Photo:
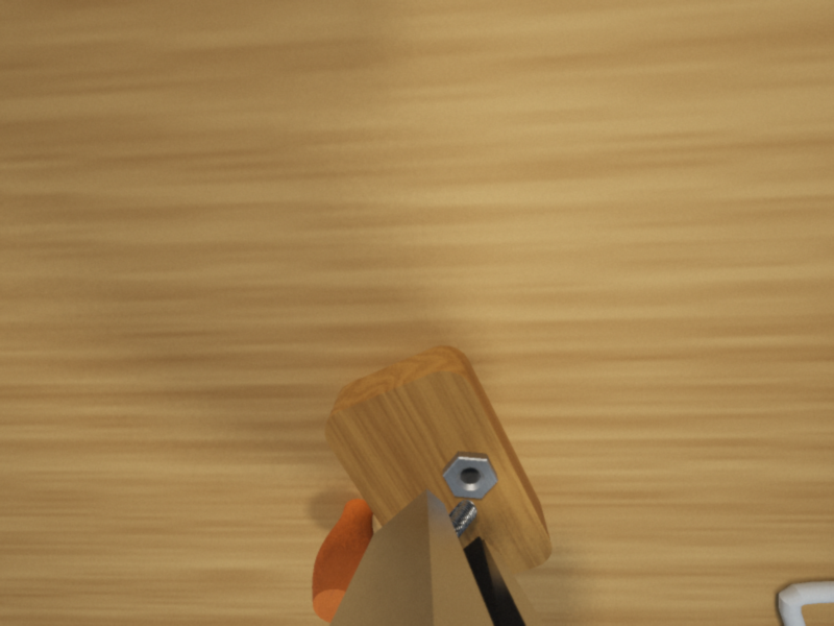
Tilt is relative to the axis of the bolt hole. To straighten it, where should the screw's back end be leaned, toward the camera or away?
It should be leaned away from the camera.
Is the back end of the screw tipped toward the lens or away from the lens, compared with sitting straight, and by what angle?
Toward the lens, 15°
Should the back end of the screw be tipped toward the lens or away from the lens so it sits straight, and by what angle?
Away from the lens, 15°
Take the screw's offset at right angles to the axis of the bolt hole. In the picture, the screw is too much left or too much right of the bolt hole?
Too much left
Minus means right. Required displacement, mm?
-1 mm
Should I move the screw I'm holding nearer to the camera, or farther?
I should move it nearer.
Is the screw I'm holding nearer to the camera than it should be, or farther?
It's farther than it should be.
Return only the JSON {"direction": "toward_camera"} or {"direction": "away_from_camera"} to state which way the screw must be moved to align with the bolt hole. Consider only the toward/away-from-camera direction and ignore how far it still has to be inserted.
{"direction": "toward_camera"}
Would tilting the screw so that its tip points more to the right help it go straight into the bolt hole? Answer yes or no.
no
